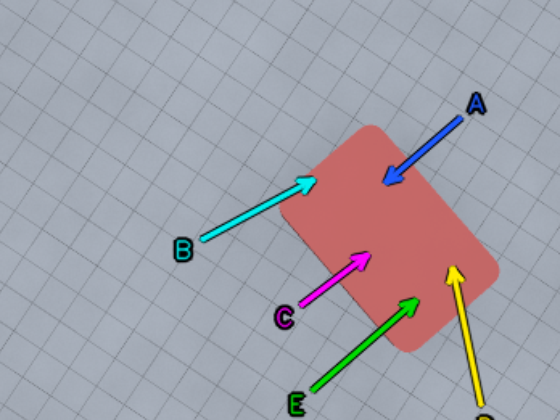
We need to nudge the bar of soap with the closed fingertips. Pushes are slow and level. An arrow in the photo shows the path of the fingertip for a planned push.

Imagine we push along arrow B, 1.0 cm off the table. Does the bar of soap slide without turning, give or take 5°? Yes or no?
No
